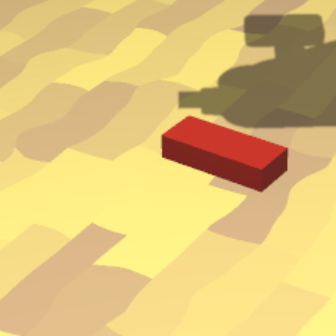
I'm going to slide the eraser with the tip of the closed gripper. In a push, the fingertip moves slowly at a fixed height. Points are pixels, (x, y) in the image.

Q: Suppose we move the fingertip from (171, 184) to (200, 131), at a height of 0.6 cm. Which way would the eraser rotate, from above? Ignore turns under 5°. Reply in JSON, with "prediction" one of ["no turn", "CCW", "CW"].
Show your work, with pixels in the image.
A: In the image, it goes mostly up.
The center of mass is at (224, 152).
The push's line passes left of the center of mass.
Pushing up, left of the center of mass, turns it clockwise.
Answer: {"prediction": "CW"}
